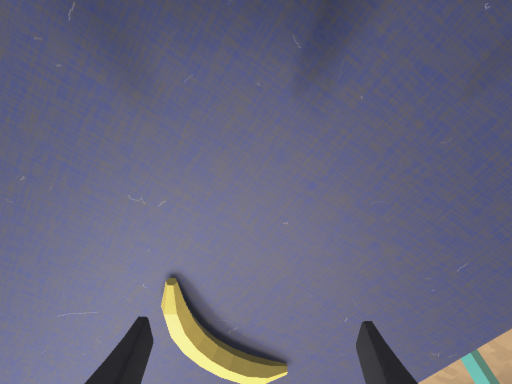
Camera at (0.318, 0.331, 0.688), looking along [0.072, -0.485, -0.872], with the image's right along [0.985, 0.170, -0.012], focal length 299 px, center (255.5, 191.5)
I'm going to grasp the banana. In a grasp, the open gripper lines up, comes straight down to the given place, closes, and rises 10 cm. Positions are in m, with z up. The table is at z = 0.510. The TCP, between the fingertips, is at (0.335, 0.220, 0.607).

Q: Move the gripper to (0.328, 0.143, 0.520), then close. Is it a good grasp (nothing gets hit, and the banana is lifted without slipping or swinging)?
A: No.

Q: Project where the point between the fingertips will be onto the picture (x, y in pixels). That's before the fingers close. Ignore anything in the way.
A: (232, 292)

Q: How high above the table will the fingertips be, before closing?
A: 0.010 m

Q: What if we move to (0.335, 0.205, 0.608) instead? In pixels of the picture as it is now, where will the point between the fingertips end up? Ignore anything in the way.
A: (250, 354)

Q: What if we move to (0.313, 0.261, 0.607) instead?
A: (211, 248)
